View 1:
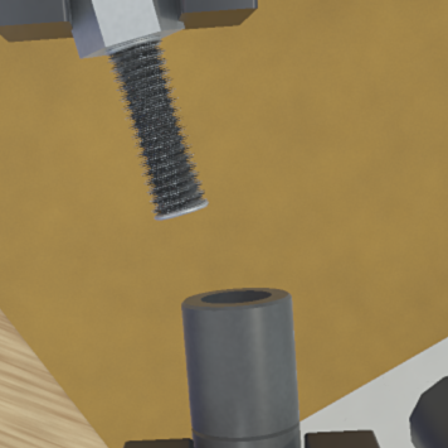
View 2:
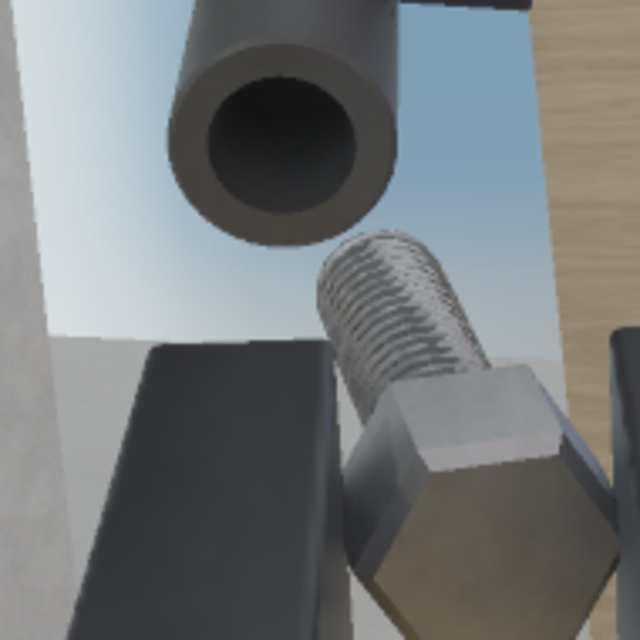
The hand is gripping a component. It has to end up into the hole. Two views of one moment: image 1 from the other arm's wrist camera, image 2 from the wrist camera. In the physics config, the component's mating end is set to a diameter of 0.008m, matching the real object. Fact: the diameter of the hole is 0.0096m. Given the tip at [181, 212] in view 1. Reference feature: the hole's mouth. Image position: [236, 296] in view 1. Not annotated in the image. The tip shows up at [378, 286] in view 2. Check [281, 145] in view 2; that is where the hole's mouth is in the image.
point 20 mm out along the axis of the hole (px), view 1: [225, 145]
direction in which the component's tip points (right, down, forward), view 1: [0.28, 0.94, 0.19]
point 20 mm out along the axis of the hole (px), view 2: [265, 287]
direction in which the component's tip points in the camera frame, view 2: [-0.14, -0.32, 0.94]
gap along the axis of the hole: 11.5 mm
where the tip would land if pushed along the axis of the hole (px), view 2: [380, 205]
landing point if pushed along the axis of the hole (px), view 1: [188, 295]
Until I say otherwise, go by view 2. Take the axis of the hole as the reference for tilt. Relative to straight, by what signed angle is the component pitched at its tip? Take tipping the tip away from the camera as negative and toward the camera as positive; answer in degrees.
-2°
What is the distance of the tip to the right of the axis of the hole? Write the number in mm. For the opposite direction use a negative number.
6.6
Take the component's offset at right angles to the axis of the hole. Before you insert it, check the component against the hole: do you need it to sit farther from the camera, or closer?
Closer
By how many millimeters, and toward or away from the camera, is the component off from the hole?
3.7 mm away from the camera.
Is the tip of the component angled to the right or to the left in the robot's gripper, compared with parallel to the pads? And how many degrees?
12° left
